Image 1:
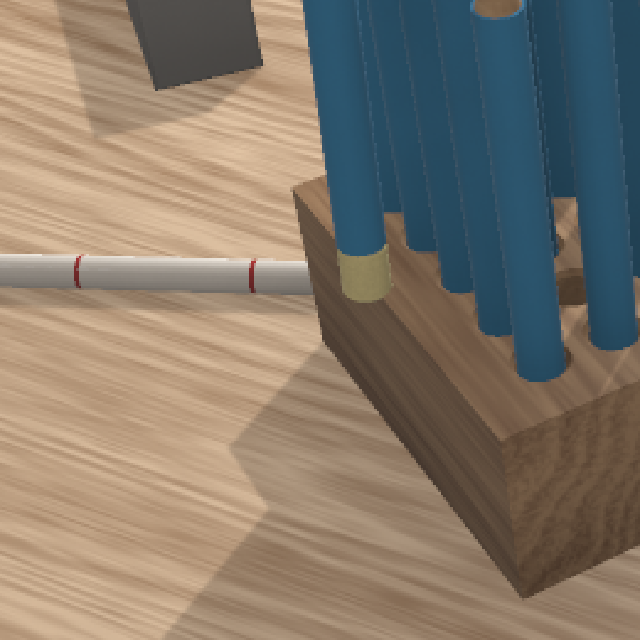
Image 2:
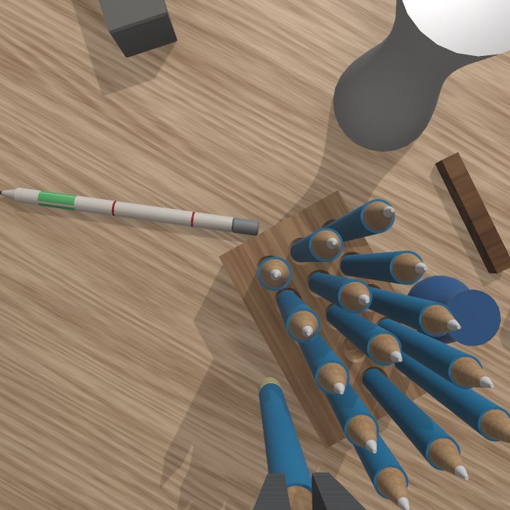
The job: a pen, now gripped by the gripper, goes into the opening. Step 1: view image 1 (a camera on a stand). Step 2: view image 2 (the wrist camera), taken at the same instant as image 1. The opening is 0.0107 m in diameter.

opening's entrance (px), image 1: (573, 287)
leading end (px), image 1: (367, 290)
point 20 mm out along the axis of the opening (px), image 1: (565, 212)
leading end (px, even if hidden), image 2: (269, 388)
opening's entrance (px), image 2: (356, 348)
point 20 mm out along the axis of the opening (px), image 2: (365, 356)
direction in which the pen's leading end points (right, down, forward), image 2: [-0.02, 0.04, 1.00]
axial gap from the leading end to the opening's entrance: 14 mm
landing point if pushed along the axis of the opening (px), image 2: (268, 380)
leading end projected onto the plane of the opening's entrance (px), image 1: (377, 344)
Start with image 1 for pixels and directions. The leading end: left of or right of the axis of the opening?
left
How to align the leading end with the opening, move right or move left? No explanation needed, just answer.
right
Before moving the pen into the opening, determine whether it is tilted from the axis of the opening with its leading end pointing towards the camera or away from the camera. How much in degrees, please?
towards, 1°
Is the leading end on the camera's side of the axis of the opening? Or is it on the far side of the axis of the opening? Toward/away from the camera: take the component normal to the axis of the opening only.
camera's side
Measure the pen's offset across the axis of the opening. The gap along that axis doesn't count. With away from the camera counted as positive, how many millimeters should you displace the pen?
10 mm
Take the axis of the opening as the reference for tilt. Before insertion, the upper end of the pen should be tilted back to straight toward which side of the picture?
Left
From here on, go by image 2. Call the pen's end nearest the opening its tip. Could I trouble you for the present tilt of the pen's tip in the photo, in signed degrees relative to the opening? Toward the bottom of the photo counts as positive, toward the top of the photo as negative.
+2°
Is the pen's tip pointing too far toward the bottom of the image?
Yes
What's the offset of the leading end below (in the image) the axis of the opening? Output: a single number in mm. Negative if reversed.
15
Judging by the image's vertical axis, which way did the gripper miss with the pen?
Down
